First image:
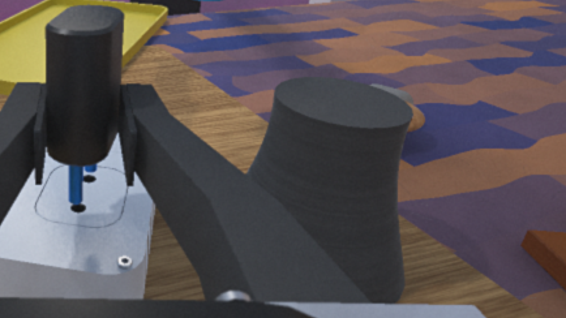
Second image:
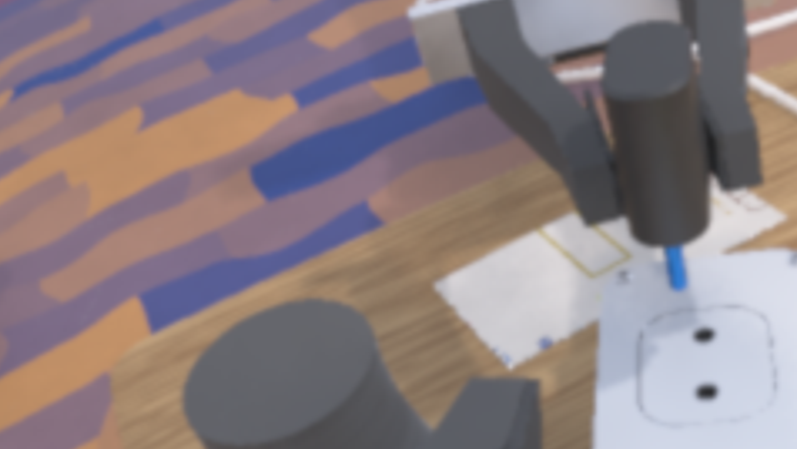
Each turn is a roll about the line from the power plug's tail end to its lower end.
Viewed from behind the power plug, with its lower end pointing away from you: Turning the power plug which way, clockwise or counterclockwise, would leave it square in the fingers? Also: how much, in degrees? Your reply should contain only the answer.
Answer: counterclockwise, 15 deg
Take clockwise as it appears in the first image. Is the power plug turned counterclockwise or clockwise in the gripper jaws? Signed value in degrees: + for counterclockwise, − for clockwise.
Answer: -15
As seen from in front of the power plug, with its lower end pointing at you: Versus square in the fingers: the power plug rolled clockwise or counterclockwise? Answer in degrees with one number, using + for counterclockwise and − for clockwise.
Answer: 15
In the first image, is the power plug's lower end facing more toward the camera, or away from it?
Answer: away
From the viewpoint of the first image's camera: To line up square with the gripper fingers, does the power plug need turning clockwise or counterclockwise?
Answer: counterclockwise
